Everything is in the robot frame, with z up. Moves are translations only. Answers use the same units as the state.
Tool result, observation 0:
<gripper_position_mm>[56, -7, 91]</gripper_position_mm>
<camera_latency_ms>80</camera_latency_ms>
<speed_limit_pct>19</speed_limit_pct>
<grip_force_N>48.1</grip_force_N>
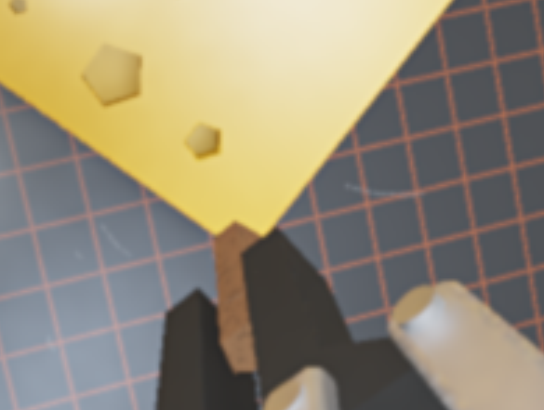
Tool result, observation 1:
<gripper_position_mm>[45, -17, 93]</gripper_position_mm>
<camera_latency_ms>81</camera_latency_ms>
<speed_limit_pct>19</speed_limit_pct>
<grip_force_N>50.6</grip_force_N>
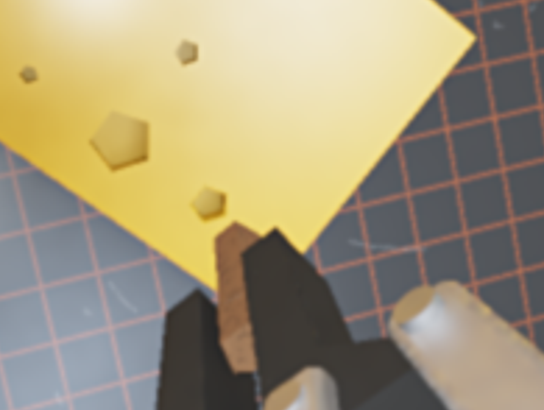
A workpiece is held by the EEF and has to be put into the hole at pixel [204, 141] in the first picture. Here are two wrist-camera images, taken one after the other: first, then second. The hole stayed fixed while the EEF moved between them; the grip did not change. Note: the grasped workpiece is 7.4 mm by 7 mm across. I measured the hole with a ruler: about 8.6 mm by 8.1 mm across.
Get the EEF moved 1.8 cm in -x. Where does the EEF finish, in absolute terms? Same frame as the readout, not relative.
[27, -17, 93]
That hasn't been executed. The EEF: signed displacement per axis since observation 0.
[-11, -10, 2]
